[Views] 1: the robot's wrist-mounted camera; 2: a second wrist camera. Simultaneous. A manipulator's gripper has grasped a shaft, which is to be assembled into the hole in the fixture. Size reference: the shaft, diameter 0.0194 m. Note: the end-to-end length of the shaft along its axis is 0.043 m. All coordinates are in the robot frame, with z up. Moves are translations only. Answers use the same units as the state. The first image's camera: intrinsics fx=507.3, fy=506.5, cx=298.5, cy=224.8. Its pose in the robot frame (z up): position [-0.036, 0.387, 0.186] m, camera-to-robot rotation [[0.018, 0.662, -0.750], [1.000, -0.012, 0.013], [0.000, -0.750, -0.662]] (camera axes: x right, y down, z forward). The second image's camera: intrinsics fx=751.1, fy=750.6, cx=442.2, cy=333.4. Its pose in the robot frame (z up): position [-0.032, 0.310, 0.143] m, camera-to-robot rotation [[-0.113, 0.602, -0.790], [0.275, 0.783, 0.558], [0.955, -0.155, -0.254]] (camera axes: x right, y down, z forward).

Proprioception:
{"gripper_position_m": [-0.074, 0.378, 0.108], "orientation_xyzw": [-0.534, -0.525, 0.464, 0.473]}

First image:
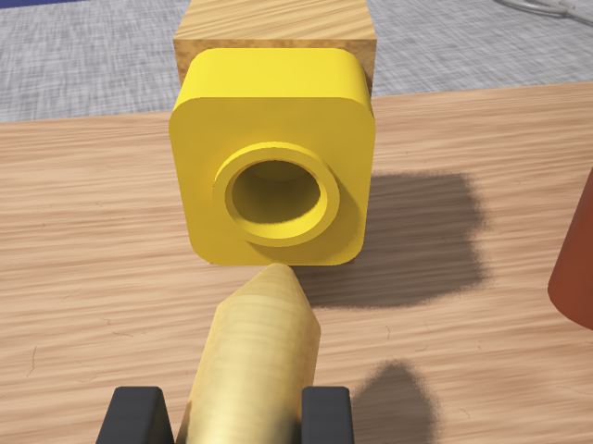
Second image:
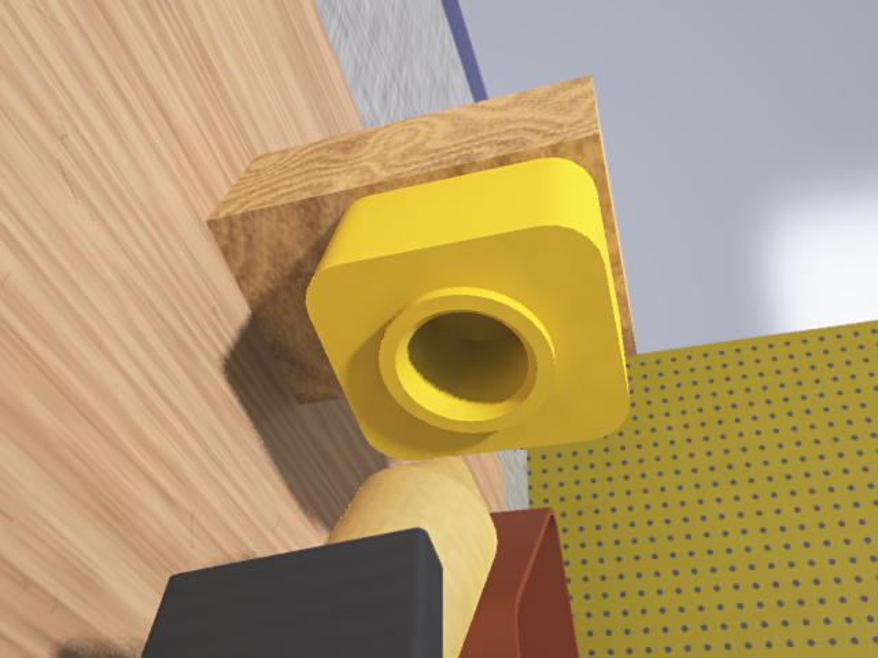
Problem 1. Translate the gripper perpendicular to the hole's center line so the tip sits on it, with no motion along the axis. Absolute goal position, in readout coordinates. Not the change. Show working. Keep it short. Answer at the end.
Now at [-0.074, 0.378, 0.108]
Move by [0.000, -0.002, 0.000]
x: -0.074 + 0.000 = -0.074
y: 0.378 - 0.002 = 0.376
z: 0.108 + 0.000 = 0.108
Answer: [-0.074, 0.376, 0.108]
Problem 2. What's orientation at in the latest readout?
[-0.534, -0.525, 0.464, 0.473]
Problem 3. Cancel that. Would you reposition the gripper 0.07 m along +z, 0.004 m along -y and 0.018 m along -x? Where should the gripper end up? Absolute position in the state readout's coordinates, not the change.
[-0.092, 0.374, 0.178]
